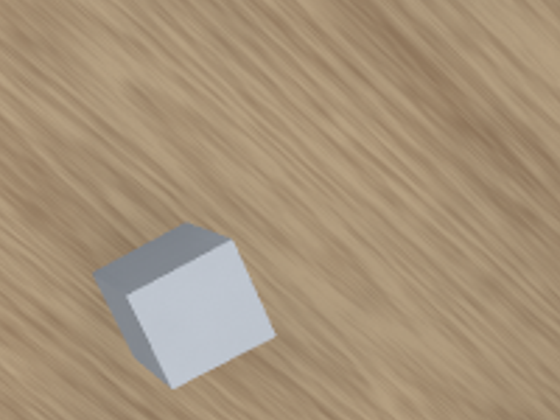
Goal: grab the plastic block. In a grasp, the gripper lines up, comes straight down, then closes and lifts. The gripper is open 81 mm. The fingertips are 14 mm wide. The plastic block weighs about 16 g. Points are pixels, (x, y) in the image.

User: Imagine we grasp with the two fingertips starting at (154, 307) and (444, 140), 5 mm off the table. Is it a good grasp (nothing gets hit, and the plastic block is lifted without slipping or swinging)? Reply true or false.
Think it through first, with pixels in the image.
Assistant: Way in: a finger hits the plastic block at (196, 349).
Answer: false
